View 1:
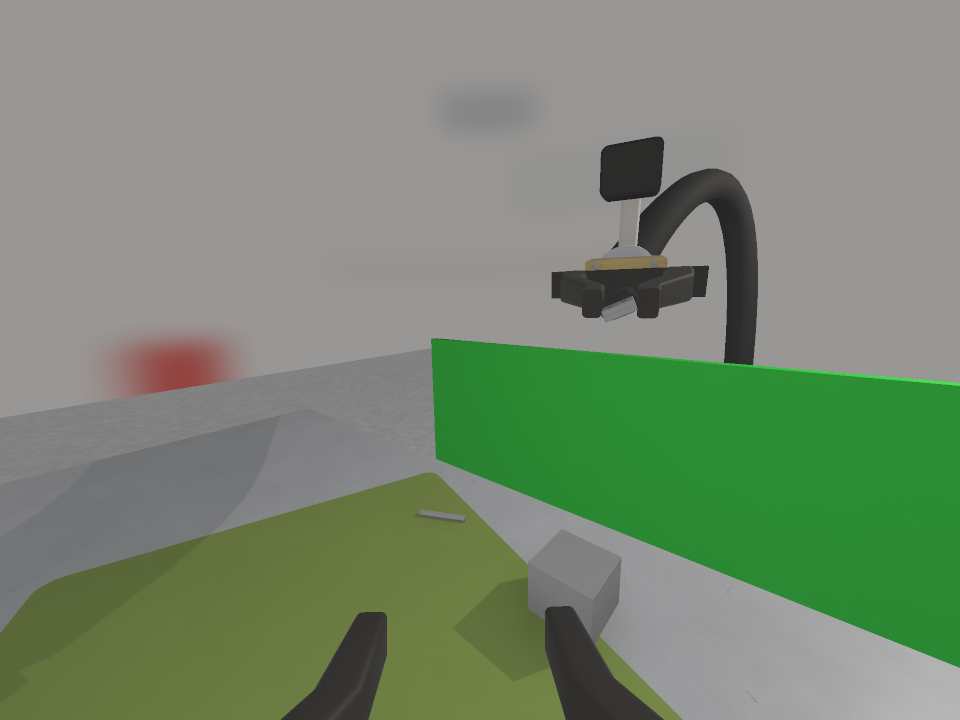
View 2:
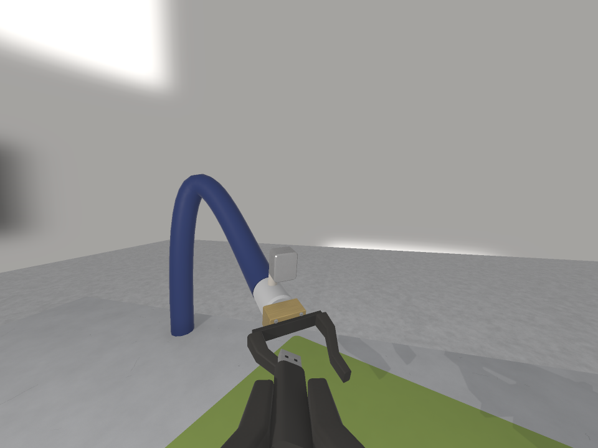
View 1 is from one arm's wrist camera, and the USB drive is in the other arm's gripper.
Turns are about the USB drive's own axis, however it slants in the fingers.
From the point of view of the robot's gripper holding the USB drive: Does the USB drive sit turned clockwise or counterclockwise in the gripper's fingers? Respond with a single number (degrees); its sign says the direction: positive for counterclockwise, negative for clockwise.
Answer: -23.6
